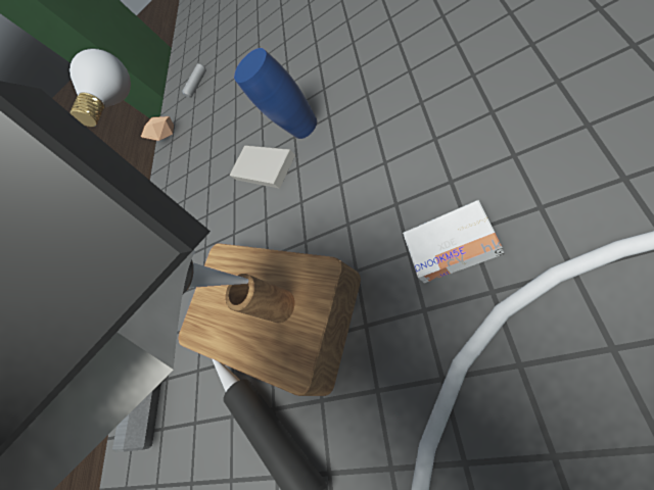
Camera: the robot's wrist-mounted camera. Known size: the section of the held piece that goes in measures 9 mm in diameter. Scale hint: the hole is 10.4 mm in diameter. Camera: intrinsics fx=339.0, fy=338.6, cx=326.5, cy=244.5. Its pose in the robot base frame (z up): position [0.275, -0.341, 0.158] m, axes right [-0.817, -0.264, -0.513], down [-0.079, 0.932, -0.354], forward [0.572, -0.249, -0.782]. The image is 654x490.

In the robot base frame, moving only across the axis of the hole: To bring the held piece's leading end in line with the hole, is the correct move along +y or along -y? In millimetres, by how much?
4 mm +y
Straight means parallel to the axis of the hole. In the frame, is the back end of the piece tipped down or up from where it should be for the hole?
down
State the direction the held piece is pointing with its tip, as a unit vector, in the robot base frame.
[-0.17, -0.20, -0.96]
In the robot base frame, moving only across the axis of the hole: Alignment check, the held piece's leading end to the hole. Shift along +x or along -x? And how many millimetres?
3 mm +x
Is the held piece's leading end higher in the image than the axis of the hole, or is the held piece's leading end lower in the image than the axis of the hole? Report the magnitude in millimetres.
5 mm higher
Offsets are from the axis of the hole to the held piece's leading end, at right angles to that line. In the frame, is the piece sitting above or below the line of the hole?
Above
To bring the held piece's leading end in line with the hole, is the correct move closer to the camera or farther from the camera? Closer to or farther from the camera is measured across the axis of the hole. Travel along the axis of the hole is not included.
Farther
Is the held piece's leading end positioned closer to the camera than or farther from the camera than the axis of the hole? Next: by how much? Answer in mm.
3 mm closer
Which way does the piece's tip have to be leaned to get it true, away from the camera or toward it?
Away
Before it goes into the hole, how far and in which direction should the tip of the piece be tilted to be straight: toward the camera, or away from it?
9° away from the camera
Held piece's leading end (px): [247, 281]
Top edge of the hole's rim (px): [244, 278]
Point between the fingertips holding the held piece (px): [141, 266]
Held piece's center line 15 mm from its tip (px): [209, 277]
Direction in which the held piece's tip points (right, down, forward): [0.69, 0.17, 0.71]
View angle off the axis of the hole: 48 deg
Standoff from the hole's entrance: 0 mm
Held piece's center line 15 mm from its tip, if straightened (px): [216, 269]
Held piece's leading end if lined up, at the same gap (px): [237, 291]
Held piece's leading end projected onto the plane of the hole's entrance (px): [247, 281]
